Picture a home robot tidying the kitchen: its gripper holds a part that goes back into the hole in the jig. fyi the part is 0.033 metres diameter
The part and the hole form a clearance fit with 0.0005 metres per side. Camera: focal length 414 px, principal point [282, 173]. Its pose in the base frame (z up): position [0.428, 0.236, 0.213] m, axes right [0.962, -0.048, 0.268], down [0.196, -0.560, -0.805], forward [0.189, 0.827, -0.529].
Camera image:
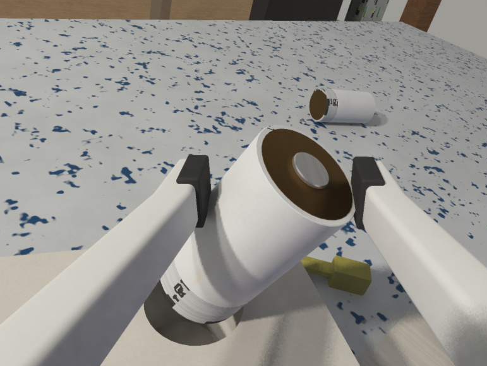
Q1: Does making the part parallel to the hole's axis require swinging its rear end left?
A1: Yes
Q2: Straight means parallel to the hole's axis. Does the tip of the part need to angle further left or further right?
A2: Further right
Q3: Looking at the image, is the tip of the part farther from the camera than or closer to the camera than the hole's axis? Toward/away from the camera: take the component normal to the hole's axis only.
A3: Farther
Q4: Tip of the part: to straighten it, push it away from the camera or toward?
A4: Toward
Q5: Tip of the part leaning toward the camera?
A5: No
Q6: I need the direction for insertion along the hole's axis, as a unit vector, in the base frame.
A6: [0.00, 0.00, -1.00]
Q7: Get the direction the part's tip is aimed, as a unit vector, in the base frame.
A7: [-0.33, 0.16, -0.93]
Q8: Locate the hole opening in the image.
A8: [195, 301]
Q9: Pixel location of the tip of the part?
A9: [202, 277]
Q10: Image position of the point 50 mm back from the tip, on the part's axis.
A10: [285, 195]
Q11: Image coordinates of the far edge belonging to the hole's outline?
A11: [204, 265]
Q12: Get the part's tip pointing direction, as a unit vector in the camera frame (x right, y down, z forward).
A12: [-0.57, 0.59, 0.57]
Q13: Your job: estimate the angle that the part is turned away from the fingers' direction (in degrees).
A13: 76°
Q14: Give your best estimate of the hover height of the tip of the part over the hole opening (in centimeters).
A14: 0.75 cm
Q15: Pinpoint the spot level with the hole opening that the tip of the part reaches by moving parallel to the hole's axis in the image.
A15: [198, 291]
